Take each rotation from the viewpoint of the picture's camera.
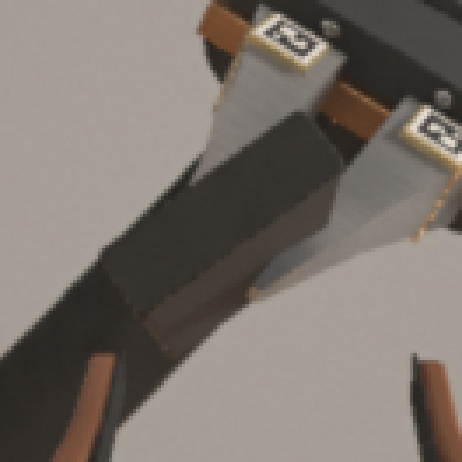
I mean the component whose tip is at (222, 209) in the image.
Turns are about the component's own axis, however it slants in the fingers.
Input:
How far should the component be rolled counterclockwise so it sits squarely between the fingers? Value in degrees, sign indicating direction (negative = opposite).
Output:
+20

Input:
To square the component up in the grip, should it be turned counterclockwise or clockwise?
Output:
counterclockwise
